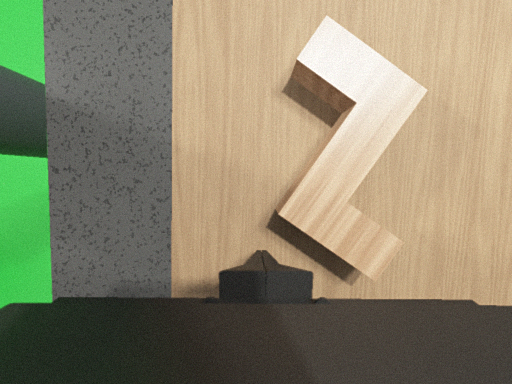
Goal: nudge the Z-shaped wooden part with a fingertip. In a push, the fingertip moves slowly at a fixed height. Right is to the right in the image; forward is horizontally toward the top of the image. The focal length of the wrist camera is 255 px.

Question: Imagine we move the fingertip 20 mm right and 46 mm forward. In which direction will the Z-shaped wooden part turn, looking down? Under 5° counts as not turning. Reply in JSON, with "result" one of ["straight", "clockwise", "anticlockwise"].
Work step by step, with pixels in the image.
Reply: The push goes from (261, 256) to (300, 170).
In the image, it goes mostly up.
The center of mass is at (344, 154). Projected to the push's height, it's at (340, 155).
The push's line passes left of the center of mass.
Pushing up, left of the center of mass, turns it clockwise.
Answer: {"result": "clockwise"}
